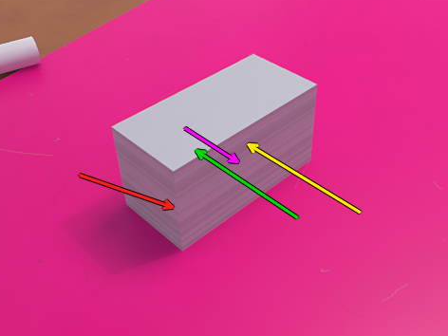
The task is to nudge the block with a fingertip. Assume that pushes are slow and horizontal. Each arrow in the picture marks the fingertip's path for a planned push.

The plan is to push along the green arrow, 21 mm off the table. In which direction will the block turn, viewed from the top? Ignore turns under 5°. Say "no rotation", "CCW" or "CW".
CW

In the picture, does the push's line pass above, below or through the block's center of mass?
Below it

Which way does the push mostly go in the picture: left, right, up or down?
left
